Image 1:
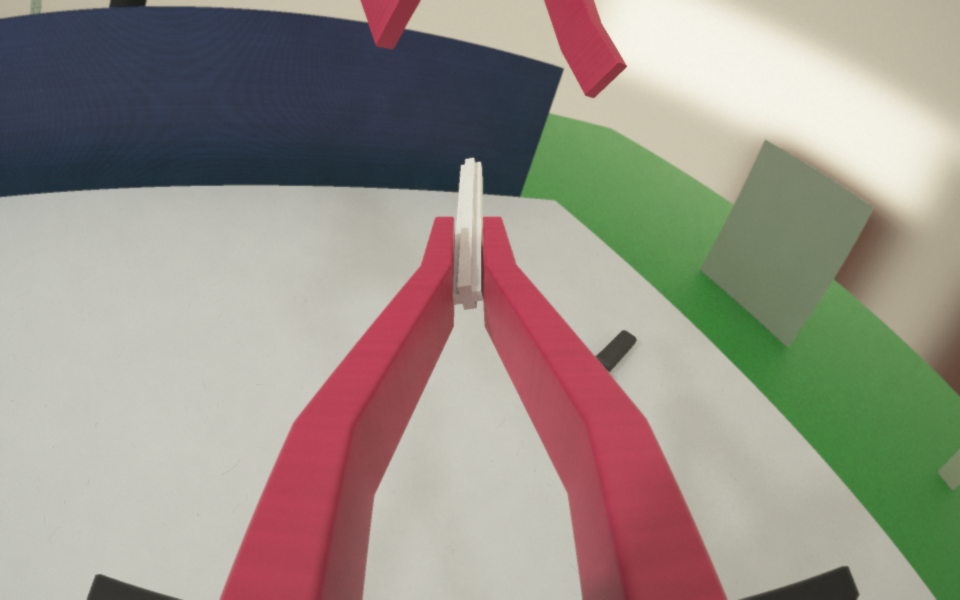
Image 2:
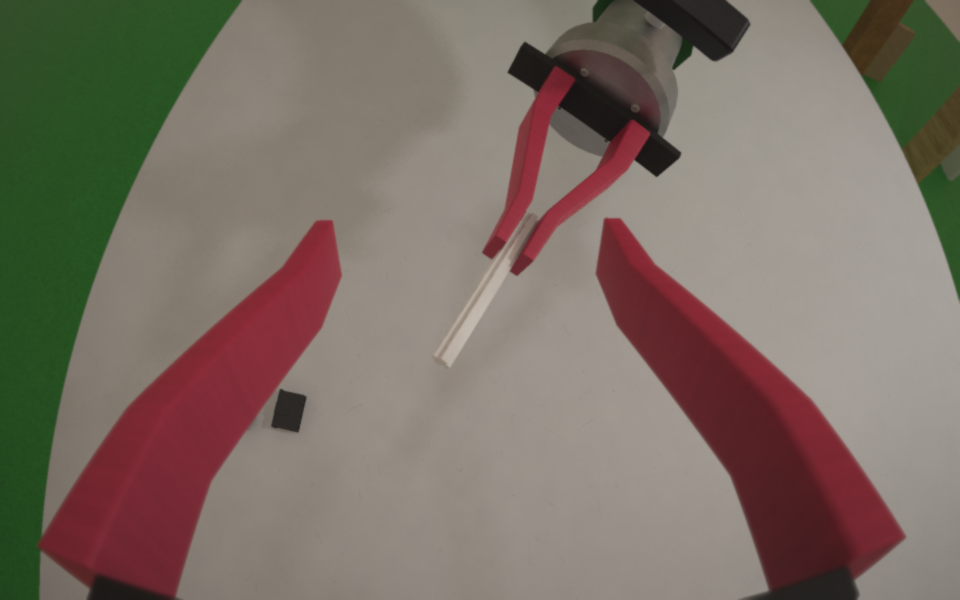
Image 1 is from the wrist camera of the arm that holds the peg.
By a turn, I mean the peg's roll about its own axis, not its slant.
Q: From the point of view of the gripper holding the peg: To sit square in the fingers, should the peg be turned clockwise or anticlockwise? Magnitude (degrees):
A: 12 deg clockwise
